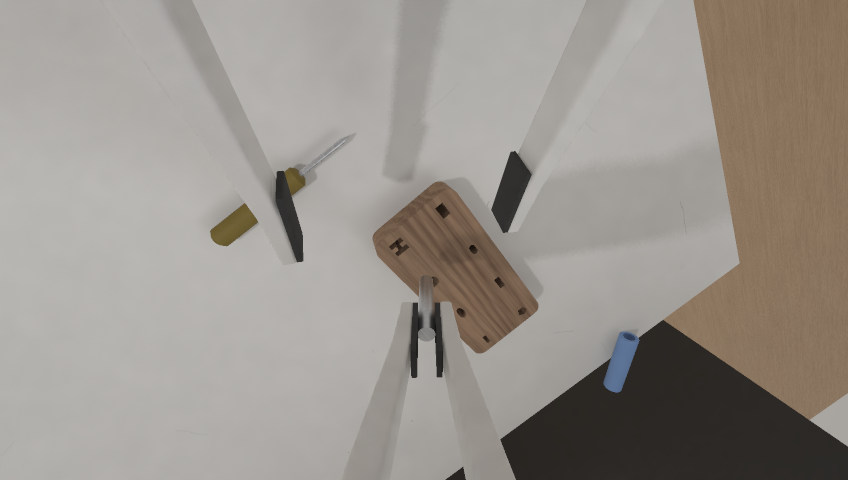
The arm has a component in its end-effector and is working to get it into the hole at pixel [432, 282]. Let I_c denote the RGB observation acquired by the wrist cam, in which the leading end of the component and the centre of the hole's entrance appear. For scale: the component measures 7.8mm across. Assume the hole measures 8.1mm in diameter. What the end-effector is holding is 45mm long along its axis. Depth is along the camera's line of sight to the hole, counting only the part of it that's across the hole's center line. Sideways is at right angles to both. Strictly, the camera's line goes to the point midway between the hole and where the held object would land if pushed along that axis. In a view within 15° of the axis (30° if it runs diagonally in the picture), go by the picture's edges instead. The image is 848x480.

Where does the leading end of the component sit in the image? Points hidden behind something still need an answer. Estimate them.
[426, 281]
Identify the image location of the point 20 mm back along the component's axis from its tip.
[426, 301]
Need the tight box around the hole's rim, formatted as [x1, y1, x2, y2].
[426, 277, 438, 287]
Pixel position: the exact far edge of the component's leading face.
[428, 286]
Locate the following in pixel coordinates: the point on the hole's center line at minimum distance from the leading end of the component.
[444, 303]
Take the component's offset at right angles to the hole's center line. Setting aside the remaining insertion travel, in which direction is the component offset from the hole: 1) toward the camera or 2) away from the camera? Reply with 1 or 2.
1
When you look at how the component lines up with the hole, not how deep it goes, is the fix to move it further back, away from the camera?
Yes
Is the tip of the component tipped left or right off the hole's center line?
Right
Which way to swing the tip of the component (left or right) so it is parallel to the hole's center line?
Left
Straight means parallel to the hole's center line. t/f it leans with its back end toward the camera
true
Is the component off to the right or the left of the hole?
It's off to the left.
